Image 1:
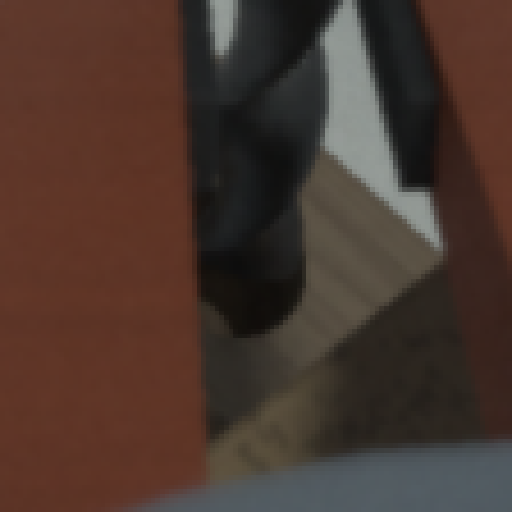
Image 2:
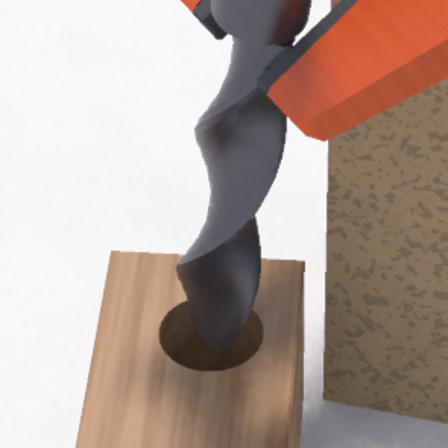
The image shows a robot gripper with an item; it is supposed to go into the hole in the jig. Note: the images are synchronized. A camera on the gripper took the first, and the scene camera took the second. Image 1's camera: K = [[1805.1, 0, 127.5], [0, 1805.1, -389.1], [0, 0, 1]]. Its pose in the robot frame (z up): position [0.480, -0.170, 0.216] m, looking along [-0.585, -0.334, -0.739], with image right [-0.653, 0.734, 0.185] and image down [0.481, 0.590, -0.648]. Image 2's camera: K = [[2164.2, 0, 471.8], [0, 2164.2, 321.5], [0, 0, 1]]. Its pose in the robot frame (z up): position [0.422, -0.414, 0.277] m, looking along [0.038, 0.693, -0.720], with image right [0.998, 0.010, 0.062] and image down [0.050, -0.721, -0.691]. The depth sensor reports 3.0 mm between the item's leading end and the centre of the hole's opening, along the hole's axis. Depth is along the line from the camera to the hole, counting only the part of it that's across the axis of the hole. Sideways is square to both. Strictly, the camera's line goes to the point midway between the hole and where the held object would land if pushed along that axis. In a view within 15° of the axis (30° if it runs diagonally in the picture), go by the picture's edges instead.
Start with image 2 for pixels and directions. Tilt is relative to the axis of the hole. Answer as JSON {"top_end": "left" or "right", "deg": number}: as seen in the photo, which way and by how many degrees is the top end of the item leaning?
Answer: {"top_end": "right", "deg": 6.4}

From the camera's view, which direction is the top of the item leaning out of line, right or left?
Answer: Right

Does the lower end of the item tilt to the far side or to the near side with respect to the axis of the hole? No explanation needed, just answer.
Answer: far side

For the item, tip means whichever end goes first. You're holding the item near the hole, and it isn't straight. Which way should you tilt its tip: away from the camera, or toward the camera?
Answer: toward

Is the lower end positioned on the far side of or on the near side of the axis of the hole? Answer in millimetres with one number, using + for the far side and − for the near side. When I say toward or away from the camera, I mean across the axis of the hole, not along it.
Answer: 0

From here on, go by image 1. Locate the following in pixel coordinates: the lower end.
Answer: (240, 249)

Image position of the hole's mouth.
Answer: (232, 260)

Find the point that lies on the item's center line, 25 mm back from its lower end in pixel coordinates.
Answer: (252, 146)

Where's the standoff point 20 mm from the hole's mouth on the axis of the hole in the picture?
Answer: (279, 181)

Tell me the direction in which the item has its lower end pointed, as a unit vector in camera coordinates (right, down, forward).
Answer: [0.00, 0.65, 0.76]

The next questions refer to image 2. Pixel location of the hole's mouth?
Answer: (211, 332)

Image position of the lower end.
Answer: (210, 318)

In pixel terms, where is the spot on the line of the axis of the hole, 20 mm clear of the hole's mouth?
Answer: (207, 239)

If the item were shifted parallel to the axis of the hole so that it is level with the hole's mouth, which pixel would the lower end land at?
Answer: (211, 332)

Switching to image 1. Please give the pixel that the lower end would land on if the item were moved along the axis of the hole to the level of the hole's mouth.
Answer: (233, 260)

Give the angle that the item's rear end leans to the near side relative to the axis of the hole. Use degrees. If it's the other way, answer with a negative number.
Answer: 6.0

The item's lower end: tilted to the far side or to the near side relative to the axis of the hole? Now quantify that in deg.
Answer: far side, 6.0°
